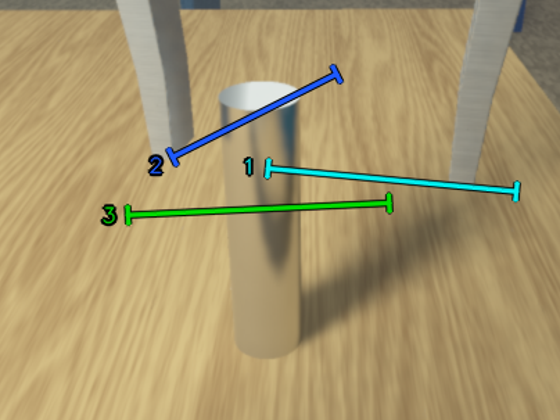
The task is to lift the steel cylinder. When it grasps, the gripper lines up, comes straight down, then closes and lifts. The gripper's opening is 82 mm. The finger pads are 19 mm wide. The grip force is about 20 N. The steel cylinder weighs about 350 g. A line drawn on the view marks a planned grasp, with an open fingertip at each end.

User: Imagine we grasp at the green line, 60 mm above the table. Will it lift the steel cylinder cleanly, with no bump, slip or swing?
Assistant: Yes.
